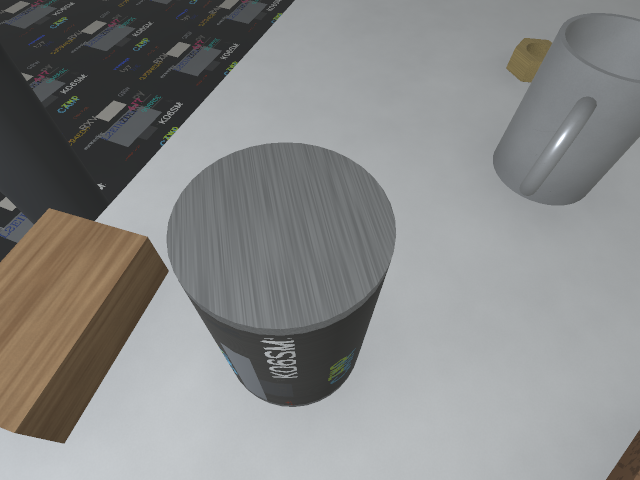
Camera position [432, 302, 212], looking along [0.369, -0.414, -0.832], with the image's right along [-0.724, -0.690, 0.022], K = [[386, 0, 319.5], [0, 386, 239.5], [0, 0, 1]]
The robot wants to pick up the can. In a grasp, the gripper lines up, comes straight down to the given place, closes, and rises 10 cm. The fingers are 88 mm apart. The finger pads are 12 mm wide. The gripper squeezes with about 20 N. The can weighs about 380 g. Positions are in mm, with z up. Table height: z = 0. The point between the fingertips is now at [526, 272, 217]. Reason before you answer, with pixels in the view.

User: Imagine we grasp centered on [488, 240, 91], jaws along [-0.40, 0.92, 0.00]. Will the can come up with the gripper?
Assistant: Open fingertips: [270, 340] and [352, 156]
Their height above the table: 91 mm
Way in: a finger hits the can at [245, 320].
Answer: No
